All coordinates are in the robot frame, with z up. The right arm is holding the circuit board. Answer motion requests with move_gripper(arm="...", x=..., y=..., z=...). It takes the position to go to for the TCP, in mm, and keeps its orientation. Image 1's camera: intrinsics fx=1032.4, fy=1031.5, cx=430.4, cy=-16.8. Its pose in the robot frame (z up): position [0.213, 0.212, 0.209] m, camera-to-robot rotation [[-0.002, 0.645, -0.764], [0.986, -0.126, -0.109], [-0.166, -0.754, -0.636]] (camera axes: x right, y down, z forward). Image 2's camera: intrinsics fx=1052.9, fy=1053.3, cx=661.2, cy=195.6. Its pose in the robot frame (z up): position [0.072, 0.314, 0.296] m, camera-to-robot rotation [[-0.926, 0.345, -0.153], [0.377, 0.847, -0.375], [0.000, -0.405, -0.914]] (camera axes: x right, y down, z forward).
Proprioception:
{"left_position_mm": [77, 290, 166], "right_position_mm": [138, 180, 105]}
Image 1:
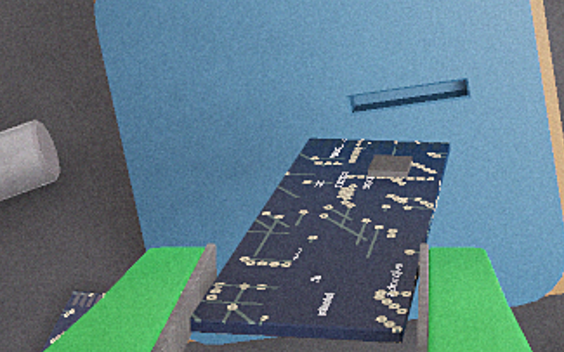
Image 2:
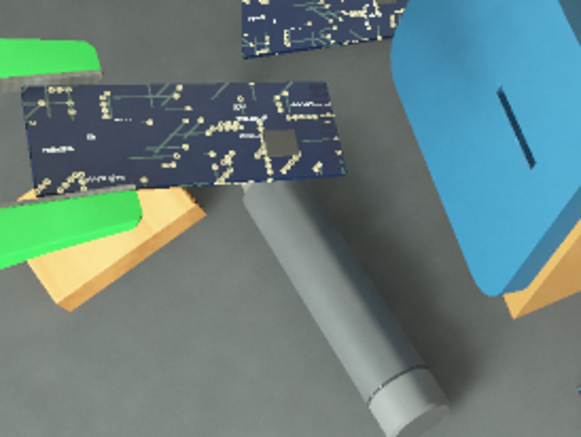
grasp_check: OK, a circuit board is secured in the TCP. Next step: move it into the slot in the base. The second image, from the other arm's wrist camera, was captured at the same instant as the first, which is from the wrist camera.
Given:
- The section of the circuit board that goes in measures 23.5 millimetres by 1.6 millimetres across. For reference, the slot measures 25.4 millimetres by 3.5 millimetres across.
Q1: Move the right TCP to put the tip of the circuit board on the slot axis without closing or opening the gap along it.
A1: move_gripper(arm="right", x=141, y=180, z=100)
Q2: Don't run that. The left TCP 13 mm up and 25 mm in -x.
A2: move_gripper(arm="left", x=52, y=290, z=179)
